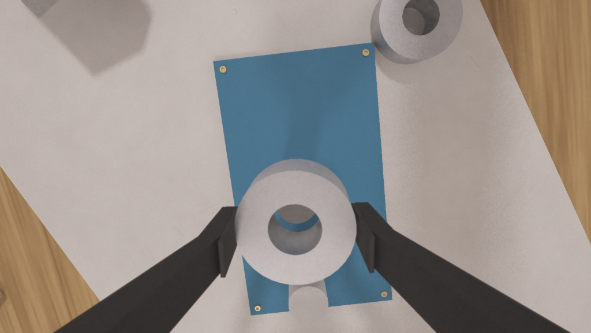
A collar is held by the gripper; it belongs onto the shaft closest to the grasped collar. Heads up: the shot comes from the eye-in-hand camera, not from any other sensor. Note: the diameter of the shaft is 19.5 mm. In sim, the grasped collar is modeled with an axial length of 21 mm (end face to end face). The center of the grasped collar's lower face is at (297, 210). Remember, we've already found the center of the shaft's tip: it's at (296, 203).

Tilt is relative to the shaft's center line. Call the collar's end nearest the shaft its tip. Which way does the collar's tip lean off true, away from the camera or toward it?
Toward
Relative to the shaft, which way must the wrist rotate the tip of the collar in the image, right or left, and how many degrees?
Left, 3 degrees
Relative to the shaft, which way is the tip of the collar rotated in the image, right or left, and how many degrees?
Right, 3 degrees
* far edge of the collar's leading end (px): (299, 258)
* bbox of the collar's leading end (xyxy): [245, 158, 349, 257]
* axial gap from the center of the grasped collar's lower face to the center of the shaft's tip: 10.6 mm
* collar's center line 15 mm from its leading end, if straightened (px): (297, 221)
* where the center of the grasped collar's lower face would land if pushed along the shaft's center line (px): (296, 203)
